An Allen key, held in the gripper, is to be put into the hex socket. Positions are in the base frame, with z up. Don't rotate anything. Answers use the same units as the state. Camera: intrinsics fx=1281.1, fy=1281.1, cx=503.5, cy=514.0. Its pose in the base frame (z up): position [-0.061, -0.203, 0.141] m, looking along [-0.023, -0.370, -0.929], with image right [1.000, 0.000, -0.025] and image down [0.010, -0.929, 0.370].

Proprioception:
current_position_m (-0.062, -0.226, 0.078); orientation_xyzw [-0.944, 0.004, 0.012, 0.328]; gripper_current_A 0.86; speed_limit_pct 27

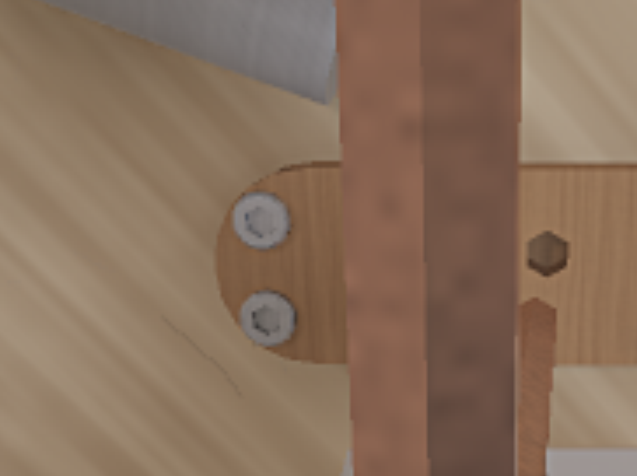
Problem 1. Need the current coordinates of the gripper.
(-0.062, -0.226, 0.078)
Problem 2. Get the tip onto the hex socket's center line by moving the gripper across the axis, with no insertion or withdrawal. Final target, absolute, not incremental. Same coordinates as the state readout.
(-0.061, -0.224, 0.078)
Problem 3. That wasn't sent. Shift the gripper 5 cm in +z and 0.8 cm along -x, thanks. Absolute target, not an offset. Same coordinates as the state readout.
(-0.070, -0.226, 0.128)
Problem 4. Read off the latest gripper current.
0.86 A
